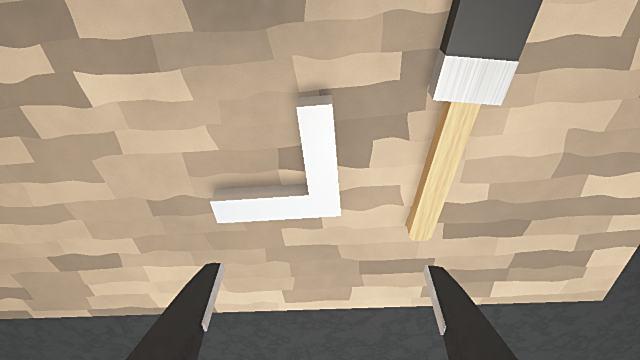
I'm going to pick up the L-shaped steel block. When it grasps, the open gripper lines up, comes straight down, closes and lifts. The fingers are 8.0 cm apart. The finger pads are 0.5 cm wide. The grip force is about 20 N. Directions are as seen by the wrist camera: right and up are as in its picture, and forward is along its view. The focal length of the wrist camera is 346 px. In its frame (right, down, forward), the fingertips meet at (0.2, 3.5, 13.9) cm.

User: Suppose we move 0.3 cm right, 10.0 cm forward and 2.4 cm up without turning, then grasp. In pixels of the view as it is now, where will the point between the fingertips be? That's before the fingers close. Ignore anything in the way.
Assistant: (326, 195)

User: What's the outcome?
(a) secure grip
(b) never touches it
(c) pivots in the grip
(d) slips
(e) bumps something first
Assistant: b
